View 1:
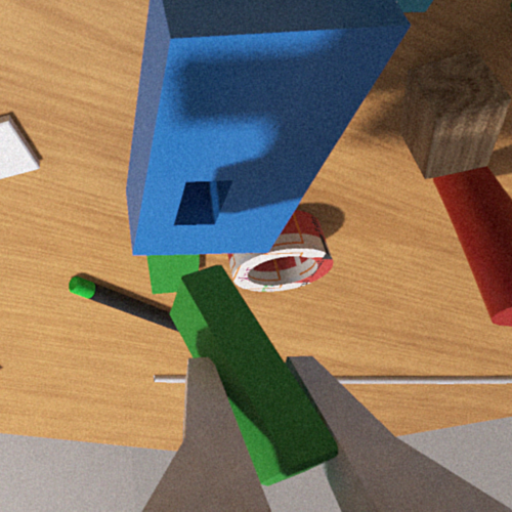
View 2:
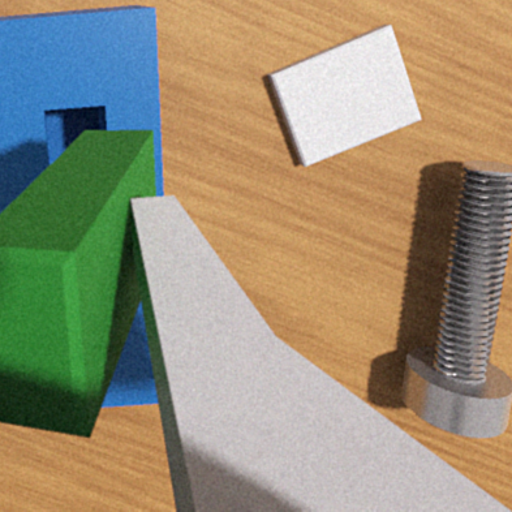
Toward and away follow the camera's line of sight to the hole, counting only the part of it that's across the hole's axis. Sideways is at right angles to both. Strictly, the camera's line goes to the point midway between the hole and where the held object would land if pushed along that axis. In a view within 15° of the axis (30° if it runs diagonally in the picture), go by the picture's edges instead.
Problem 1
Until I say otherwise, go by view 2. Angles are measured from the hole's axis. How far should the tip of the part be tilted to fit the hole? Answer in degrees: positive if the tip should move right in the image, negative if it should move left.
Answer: -19°
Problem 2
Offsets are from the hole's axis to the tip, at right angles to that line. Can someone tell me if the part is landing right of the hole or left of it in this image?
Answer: It's landing right of it.
